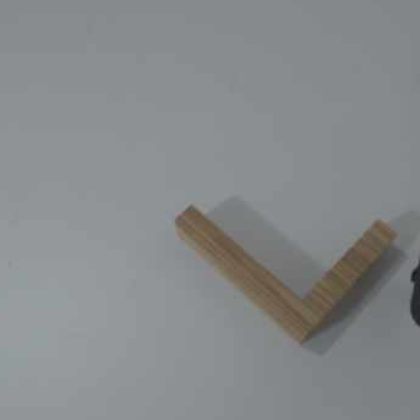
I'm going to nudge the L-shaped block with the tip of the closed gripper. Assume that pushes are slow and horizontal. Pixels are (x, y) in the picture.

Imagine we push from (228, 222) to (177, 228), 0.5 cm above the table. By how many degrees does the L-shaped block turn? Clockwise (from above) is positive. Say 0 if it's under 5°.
-9
